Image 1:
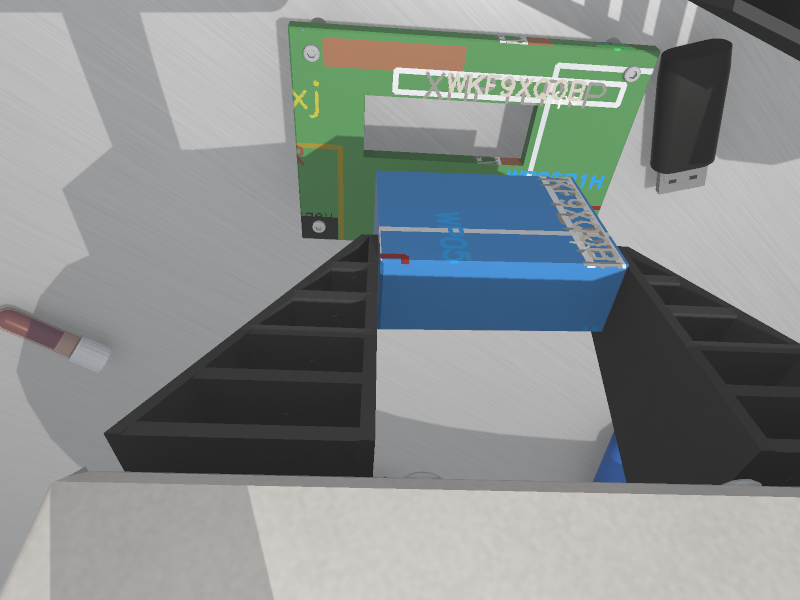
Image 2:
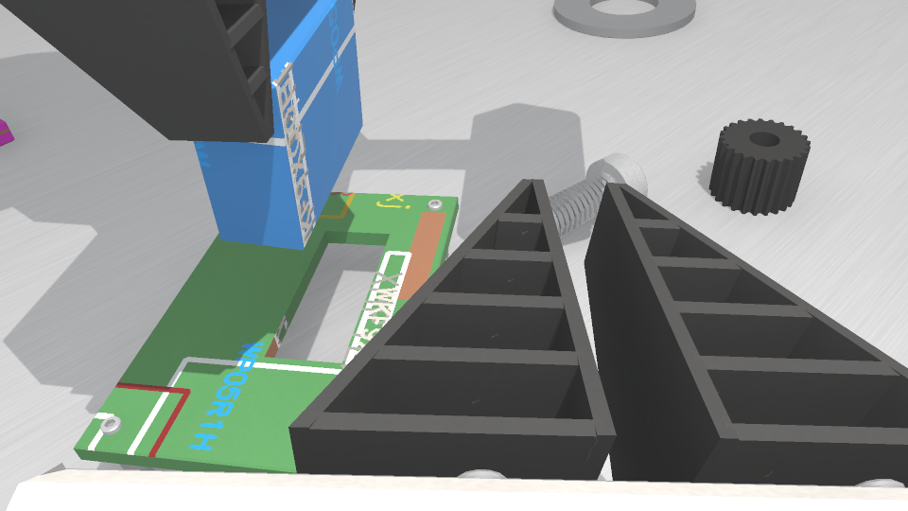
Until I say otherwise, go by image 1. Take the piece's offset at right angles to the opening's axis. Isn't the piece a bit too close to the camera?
No
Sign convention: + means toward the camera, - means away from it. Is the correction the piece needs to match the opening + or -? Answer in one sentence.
The correction is +.
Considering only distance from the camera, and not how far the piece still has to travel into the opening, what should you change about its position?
Move it closer to the camera
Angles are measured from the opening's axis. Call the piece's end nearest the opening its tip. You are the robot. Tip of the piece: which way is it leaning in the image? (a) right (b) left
b
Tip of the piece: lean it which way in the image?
Right
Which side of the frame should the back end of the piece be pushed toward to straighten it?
Left
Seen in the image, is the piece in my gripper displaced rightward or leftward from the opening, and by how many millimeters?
Rightward, 2.4 mm
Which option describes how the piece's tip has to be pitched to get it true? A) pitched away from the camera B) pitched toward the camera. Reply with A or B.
B
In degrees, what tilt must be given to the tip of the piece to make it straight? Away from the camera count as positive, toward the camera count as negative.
-4°
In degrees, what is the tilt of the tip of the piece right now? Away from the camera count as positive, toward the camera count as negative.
+4°
